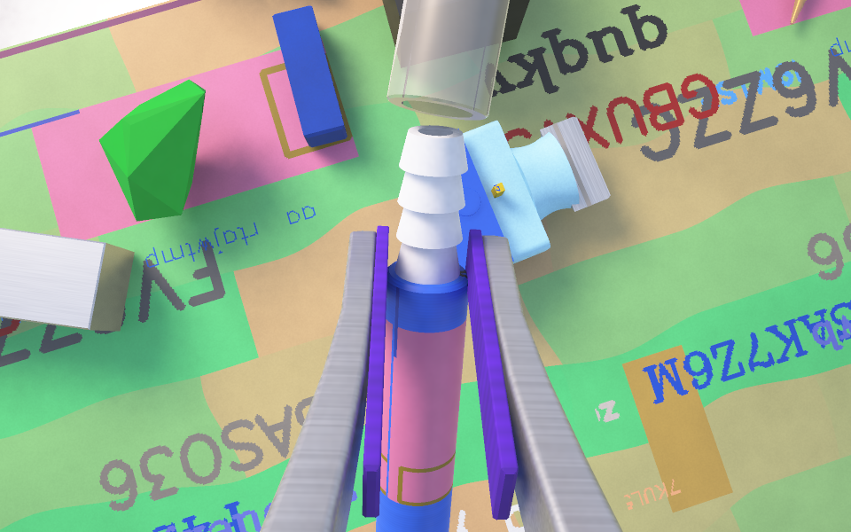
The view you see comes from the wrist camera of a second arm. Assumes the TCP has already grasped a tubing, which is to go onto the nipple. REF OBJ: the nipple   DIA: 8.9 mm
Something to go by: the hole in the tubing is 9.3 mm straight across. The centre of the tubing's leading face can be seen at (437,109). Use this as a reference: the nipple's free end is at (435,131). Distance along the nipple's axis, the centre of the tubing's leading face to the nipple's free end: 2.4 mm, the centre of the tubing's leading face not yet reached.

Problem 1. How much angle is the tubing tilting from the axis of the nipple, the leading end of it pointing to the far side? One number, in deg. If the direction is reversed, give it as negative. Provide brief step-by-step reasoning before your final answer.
If it were straight, the tubing would be seen about 78° from end-on
It's seen about 98° from end-on
Its tail end leans 98 - 78 = 20° to the far side, so its leading end points to the near side
=> -20
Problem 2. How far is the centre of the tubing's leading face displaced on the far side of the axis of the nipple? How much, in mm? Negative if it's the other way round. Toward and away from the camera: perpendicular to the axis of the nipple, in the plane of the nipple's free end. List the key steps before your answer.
Leading end at (437,109), nipple at (435,131)
Gap along the axis ≈ 2.4 mm
Pushed straight on, it lands at (436,128)
Its miss has a component of 3.6 px to the far side
Scale that way ≈ 1.81 px/mm
Offset = 3.6 / 1.81 = 2.0 mm
=> 2.0
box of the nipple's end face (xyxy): [408, 125, 462, 138]
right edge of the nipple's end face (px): (462,133)
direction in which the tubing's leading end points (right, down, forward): [-0.18, 0.98, 0.06]
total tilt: 21°
